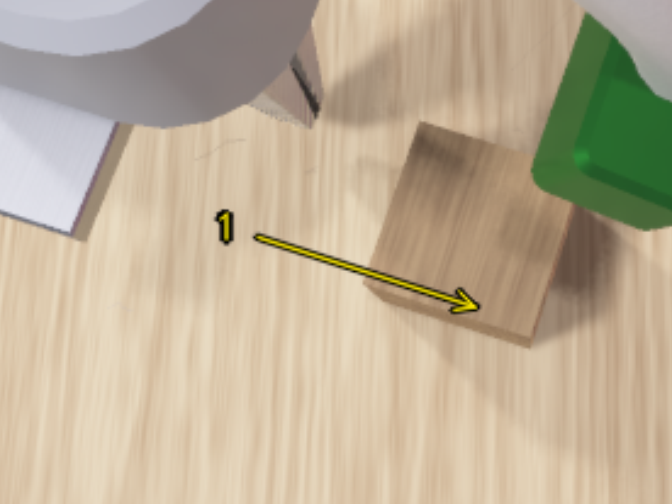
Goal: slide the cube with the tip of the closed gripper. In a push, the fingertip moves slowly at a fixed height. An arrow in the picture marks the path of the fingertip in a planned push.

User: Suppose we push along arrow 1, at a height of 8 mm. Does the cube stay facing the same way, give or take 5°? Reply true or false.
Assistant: false

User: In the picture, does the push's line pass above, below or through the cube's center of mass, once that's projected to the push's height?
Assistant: Below it

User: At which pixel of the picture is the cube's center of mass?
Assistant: (477, 239)

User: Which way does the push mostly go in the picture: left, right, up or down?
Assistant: right

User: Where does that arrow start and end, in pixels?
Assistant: From (257, 237) to (474, 306)
